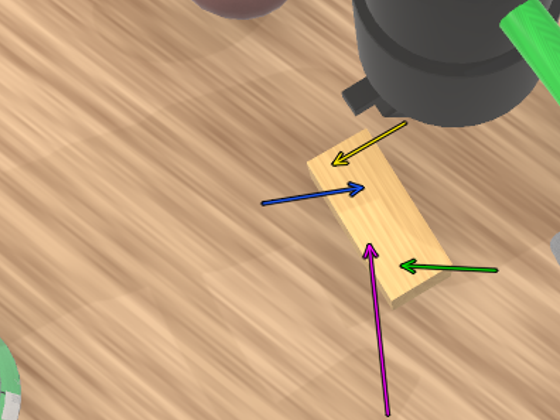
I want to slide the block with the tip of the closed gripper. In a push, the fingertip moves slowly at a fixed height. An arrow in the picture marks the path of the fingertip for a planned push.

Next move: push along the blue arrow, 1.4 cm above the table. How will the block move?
It slides, and turns clockwise by about 35° (seen from above).
